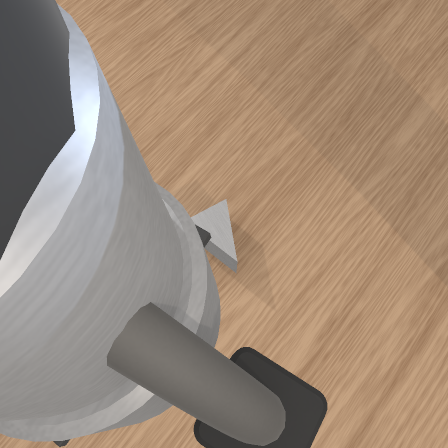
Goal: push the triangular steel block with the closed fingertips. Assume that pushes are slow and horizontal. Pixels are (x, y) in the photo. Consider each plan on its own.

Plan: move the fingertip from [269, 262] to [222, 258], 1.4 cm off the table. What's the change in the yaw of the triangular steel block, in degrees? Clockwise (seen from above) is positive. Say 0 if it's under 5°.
43

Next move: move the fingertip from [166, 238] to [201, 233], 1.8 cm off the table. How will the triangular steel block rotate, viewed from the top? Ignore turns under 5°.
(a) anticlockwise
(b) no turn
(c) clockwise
c

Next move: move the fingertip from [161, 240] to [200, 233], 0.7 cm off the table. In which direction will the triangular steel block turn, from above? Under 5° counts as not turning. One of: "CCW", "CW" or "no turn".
CW

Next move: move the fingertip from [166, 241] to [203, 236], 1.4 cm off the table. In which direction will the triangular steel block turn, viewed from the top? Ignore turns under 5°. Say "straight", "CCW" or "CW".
CW

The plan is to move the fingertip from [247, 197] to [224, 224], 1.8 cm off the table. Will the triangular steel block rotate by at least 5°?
Yes

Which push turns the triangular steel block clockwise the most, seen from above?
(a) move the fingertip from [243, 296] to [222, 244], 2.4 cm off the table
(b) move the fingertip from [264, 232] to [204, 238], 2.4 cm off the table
(b)
